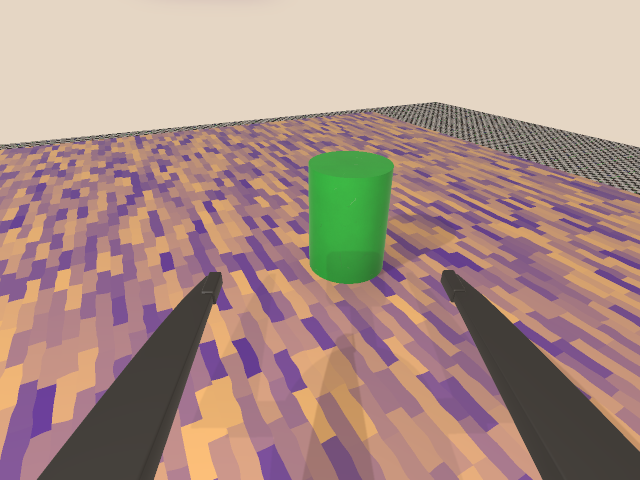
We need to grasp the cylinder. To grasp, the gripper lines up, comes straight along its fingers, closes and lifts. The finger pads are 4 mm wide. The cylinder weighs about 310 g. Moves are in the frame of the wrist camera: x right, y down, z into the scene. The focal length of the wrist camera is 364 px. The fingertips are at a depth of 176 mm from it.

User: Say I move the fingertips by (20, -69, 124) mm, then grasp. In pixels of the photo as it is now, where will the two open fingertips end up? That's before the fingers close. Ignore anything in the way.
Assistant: (286, 177) and (415, 177)

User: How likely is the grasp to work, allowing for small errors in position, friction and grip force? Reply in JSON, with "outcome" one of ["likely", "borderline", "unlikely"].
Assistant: {"outcome": "likely"}
